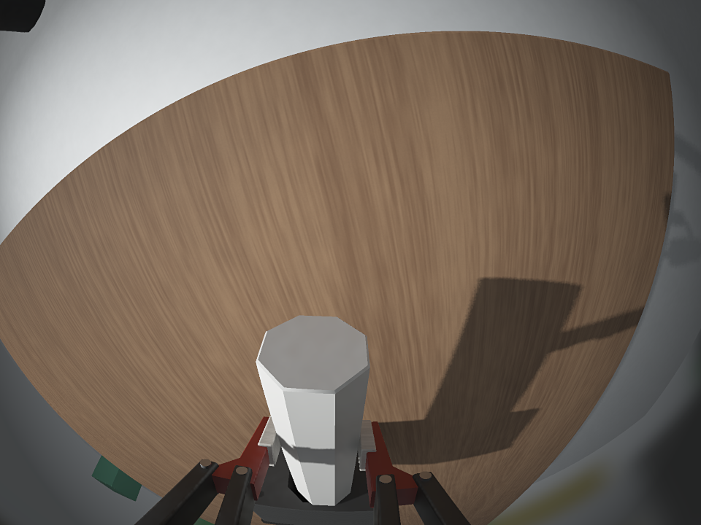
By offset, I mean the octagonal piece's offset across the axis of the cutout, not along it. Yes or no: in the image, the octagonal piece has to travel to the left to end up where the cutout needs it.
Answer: Yes

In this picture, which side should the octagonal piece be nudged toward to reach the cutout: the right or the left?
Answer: It should be nudged toward the left.

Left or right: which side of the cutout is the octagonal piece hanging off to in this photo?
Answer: right

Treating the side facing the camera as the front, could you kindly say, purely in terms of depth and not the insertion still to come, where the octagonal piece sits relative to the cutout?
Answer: In front of it

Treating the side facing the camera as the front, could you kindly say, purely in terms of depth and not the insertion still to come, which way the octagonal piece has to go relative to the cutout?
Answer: Toward the back
